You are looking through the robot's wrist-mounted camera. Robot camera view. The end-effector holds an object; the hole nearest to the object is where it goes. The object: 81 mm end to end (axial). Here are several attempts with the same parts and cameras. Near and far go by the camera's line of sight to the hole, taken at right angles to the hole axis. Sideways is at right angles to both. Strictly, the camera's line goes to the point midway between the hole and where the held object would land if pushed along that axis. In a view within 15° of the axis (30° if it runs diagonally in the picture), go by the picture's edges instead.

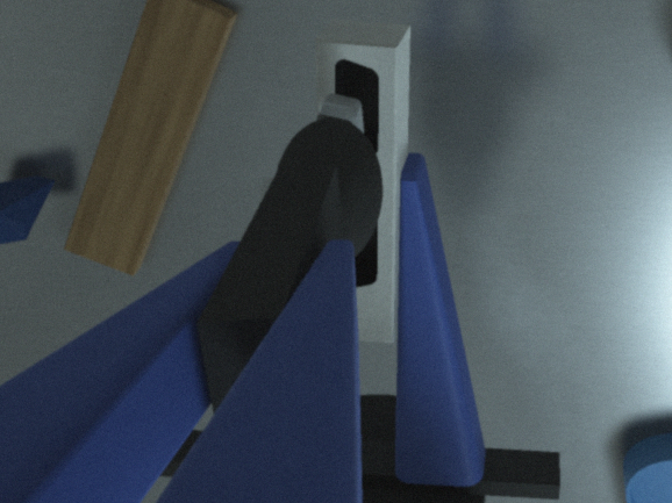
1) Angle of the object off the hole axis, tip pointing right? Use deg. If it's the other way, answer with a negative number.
-4

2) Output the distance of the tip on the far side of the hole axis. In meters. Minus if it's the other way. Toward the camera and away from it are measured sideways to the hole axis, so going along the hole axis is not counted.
0.0025

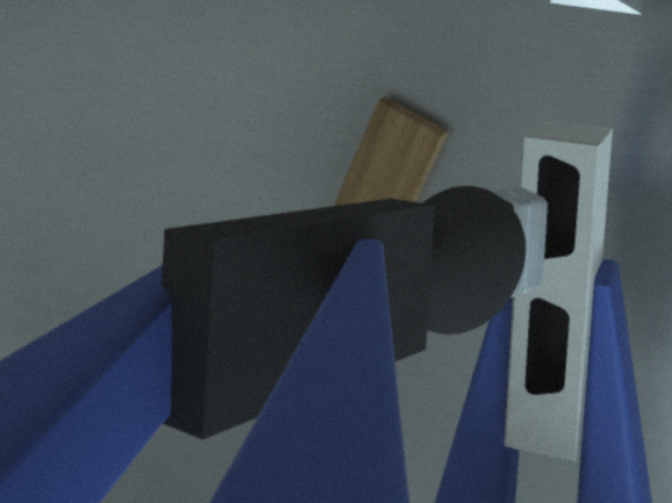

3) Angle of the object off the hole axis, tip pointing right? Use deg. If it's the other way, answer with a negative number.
16

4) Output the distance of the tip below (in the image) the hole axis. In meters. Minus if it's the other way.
0.0023

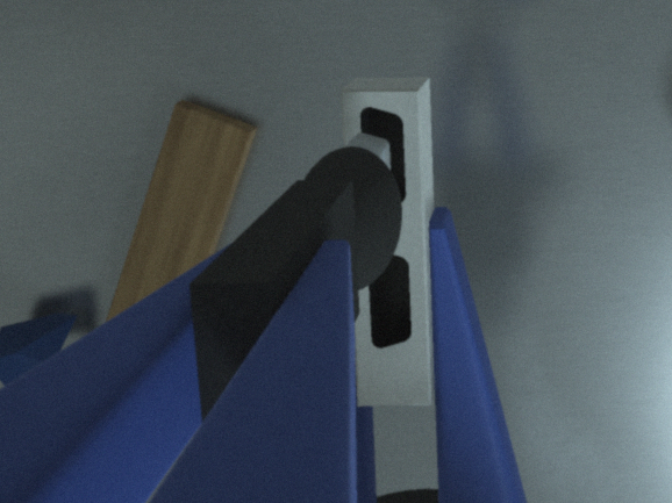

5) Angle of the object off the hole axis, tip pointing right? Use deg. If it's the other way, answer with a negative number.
0

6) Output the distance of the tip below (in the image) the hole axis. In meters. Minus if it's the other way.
0.0021

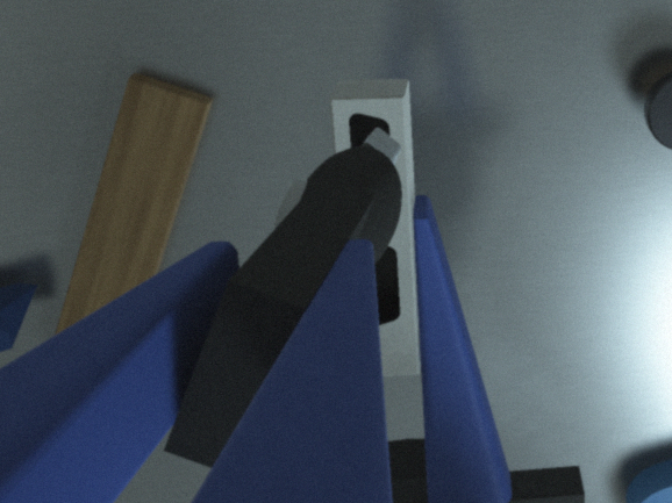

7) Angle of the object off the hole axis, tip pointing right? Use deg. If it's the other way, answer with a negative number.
6

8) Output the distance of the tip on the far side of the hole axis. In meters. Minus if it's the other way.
-0.0056

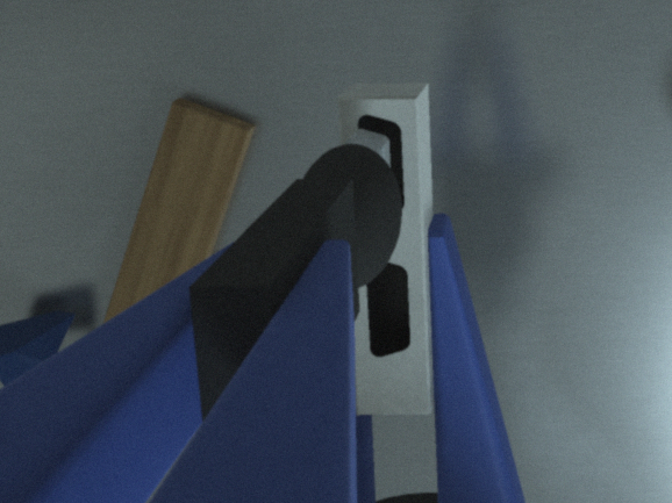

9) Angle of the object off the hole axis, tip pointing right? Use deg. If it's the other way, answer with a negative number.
0

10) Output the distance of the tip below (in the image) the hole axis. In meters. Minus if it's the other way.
0.0000

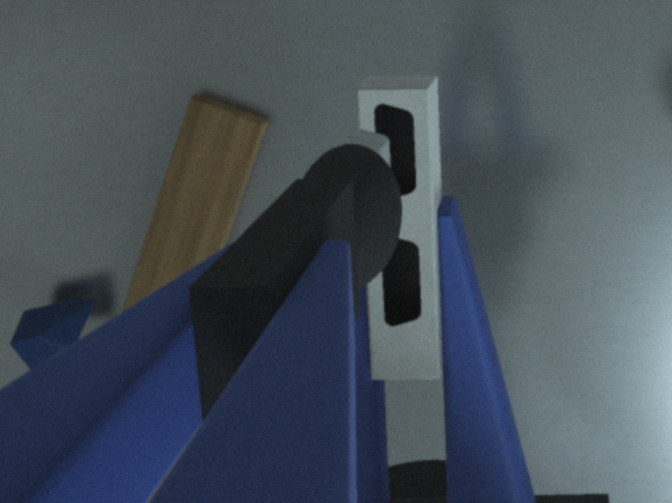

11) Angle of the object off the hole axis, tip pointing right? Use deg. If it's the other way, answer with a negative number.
0

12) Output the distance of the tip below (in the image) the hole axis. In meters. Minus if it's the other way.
-0.0012

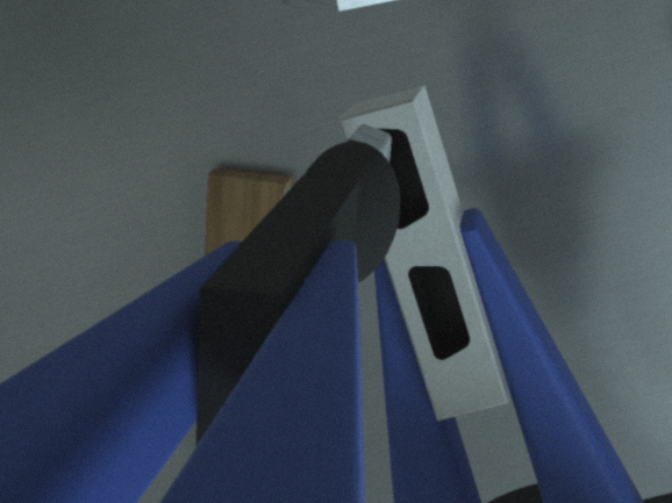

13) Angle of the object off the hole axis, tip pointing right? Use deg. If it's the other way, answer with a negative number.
0

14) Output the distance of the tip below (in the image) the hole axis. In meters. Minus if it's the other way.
-0.0034

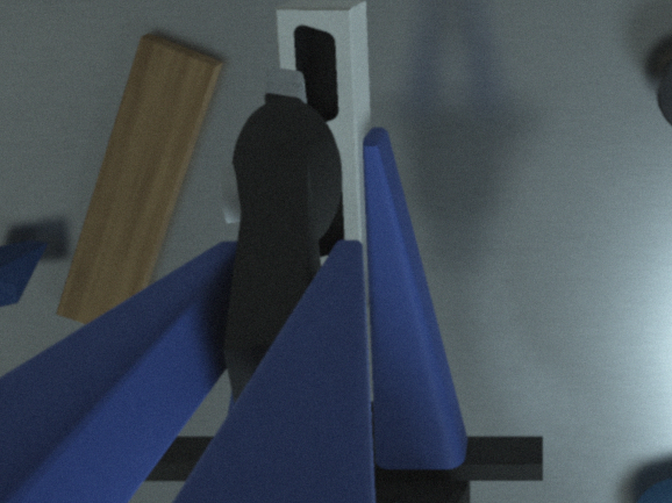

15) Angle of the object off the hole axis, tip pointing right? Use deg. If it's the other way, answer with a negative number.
-14

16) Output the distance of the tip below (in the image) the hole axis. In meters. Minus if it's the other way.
0.0023
